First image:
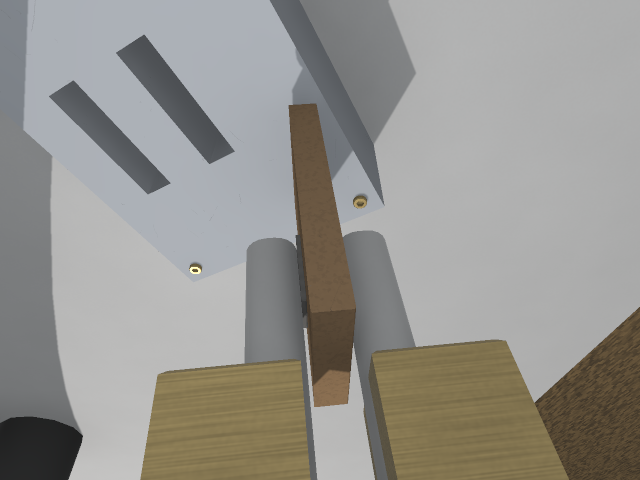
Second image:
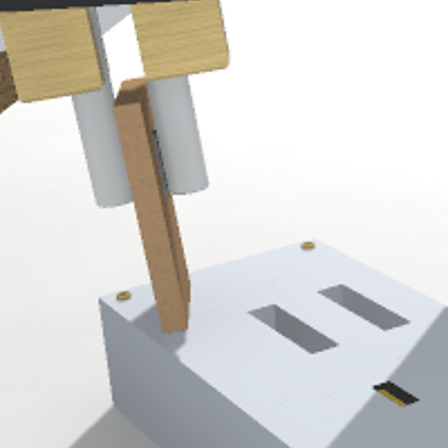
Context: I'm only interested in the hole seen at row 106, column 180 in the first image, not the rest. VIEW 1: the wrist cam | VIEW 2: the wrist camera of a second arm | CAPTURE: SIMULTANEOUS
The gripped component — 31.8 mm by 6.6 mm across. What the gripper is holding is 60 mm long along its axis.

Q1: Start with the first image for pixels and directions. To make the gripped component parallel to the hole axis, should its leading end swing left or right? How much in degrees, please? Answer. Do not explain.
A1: Right, 6 degrees

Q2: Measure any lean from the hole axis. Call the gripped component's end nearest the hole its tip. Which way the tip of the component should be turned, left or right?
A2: It should be turned to the right.

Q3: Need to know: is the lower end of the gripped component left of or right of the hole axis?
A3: Right

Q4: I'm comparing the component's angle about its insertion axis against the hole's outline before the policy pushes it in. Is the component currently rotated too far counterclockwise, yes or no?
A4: No.

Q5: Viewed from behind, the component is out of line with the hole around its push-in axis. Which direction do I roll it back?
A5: Counterclockwise

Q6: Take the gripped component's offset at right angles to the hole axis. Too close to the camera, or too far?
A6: Too far.

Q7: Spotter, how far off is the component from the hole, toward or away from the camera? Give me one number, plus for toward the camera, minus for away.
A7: -4.6 mm
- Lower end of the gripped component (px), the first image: (304, 159)
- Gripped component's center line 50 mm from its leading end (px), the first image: (325, 317)
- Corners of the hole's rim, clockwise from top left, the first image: (115, 52), (144, 34), (235, 151), (209, 164)
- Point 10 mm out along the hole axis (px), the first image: (170, 127)
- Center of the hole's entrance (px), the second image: (292, 328)
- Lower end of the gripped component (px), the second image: (177, 309)
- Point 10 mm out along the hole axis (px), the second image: (289, 292)
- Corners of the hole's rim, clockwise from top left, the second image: (246, 311), (274, 303), (340, 345), (311, 354)
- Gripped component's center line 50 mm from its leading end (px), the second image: (138, 128)
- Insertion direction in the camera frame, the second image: [0.06, 0.92, 0.39]
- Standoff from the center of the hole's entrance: 1.9 mm
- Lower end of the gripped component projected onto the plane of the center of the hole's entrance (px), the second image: (178, 315)
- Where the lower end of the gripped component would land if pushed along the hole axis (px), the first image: (304, 155)
